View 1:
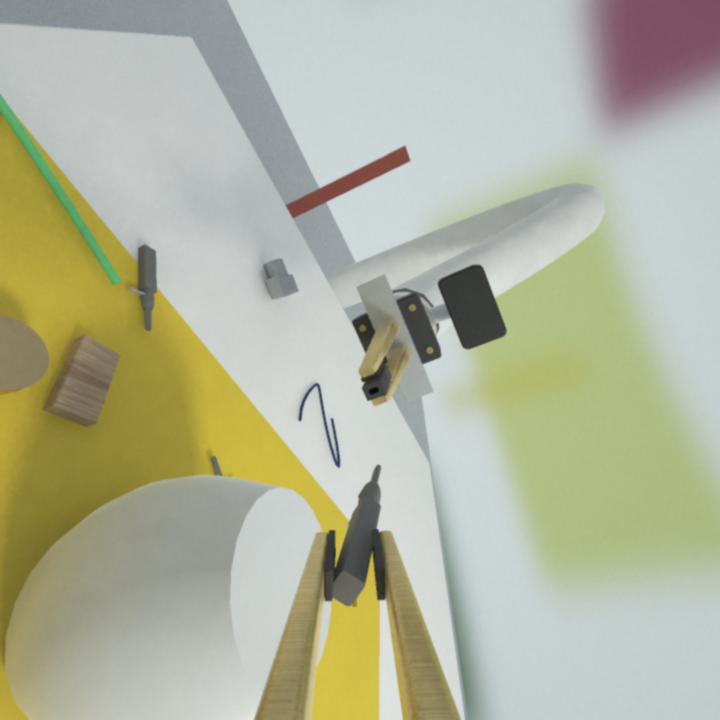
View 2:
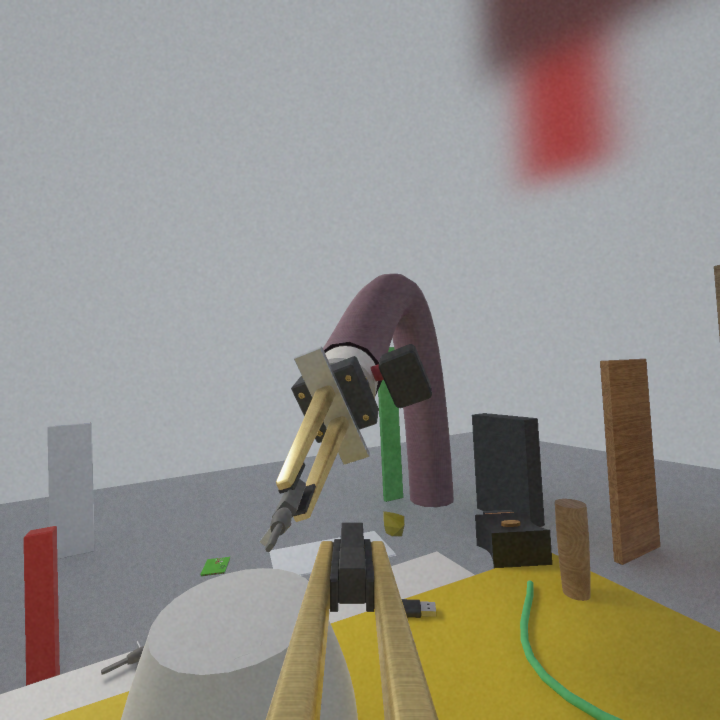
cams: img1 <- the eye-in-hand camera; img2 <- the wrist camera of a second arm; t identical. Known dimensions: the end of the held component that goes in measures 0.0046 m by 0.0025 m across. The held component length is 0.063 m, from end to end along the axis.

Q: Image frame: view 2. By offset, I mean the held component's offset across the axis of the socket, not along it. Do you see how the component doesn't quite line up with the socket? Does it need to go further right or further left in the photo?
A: It needs to go further right.

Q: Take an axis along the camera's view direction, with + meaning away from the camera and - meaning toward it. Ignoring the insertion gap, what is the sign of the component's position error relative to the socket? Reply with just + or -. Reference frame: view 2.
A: +

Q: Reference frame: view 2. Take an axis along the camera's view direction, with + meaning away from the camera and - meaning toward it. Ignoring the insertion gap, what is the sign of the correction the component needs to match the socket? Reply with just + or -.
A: -

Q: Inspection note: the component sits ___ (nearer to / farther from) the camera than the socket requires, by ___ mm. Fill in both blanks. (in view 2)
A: Farther from, 15.6 mm
